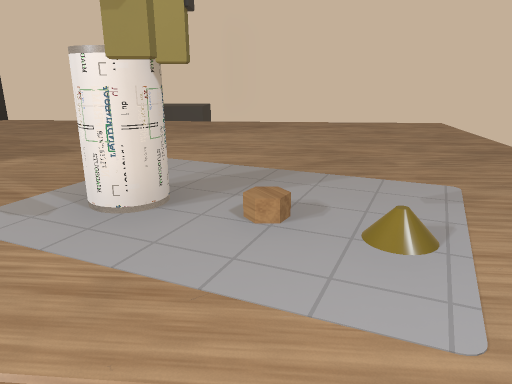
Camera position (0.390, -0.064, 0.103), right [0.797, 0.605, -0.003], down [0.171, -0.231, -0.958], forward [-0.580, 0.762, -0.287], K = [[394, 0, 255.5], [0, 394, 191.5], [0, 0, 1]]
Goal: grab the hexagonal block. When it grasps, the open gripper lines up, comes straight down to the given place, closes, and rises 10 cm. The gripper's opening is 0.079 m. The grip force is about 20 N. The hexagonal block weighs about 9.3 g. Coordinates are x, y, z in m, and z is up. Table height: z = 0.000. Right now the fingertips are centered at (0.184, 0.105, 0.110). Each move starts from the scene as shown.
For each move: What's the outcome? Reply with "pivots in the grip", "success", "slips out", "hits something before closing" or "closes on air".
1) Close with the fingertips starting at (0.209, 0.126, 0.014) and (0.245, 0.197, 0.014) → success
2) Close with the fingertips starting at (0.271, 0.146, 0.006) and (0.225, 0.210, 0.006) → slips out
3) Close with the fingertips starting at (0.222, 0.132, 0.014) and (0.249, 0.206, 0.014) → success
